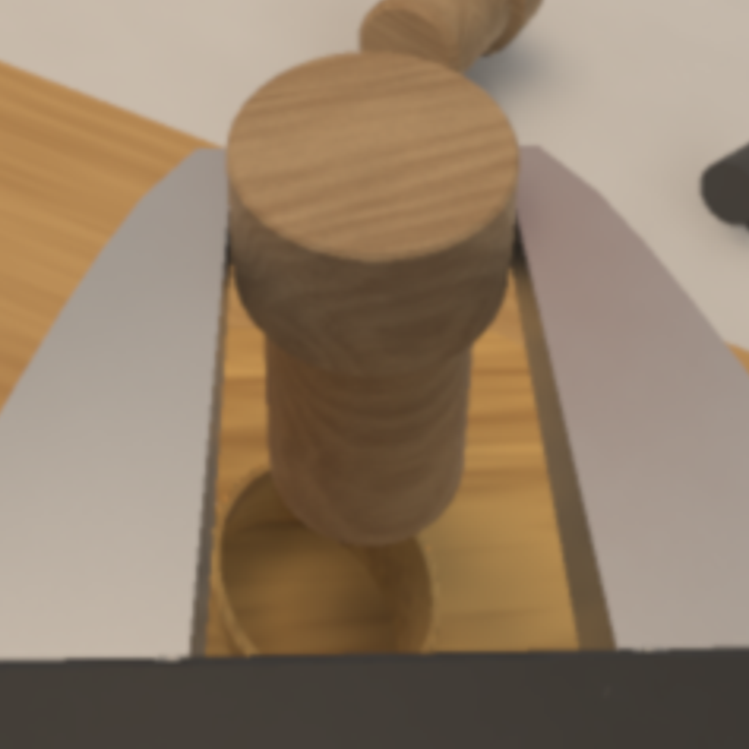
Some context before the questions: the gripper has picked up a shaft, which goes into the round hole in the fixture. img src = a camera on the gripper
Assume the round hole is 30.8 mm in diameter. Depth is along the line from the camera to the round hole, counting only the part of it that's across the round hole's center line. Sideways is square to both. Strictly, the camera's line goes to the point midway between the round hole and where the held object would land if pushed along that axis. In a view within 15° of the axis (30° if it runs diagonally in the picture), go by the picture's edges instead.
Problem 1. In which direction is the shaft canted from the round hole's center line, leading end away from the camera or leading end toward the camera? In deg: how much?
Away, 11°
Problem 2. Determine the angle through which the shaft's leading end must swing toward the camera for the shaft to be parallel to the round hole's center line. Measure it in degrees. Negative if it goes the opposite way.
11
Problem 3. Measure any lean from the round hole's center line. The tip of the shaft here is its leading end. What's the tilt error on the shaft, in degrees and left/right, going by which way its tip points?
16° right
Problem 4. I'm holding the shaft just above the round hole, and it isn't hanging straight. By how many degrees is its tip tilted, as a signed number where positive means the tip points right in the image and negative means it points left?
16°
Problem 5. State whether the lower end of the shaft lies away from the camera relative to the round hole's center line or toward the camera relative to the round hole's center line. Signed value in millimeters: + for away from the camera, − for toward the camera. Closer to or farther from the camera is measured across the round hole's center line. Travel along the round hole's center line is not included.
7
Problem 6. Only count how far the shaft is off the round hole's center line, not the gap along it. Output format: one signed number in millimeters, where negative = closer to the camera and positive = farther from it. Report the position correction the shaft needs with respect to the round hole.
-7
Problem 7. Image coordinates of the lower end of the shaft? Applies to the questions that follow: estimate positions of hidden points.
[366, 456]
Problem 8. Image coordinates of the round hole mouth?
[327, 568]
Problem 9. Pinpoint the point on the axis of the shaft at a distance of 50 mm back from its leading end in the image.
[371, 184]
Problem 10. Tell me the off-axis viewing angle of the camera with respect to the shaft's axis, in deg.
35°
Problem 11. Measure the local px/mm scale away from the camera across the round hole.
6.6
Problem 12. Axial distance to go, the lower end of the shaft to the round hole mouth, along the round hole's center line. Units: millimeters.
14 mm
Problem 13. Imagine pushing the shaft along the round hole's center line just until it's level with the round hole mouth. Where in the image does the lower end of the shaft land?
[333, 518]
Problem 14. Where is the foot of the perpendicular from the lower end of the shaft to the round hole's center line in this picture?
[360, 505]
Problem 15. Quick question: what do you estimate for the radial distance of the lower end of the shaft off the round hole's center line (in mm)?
7 mm
